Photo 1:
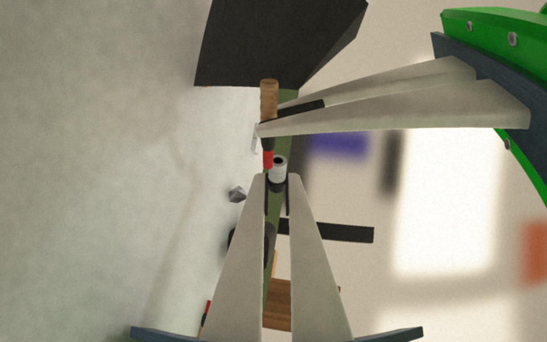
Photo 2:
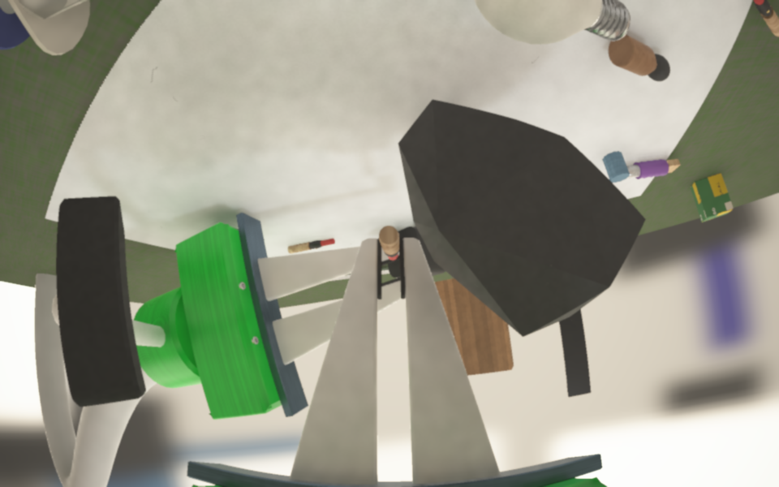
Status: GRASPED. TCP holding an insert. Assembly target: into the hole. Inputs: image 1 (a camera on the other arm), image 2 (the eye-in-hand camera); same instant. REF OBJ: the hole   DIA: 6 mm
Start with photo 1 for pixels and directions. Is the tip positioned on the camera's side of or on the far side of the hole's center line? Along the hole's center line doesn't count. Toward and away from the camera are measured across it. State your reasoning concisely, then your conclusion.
Tip at (267, 166), hole at (277, 160)
Gap along the axis ≈ 2.4 mm
Pushed straight in, it lands at (267, 169)
Its miss has a component of 9.3 px towards the camera
Scale that way ≈ 1.22 px/mm
Offset = 9.3 / 1.22 = 7.6 mm
Final answer: Camera's side
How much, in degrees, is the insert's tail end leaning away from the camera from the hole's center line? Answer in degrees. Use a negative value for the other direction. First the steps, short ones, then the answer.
Tip at (267, 166)
30 mm back along its center line: (268, 117)
If it were straight, that would be at (268, 117)
The difference has a component of 0.2 px away from the camera
At about 1.11 px/mm, that's 0.2 / 1.11 = 0.2 mm
Its tail end leans asin(0.2 / 30) = 0° that way
Final answer: 0
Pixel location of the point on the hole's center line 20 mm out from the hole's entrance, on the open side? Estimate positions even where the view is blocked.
(279, 131)
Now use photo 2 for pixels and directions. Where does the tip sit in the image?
(392, 255)
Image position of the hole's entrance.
(409, 261)
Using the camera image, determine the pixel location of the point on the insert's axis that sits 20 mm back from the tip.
(391, 248)
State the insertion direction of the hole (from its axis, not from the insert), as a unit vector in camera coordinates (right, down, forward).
[0.03, 0.20, 0.98]
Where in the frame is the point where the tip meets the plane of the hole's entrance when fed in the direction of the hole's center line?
(392, 255)
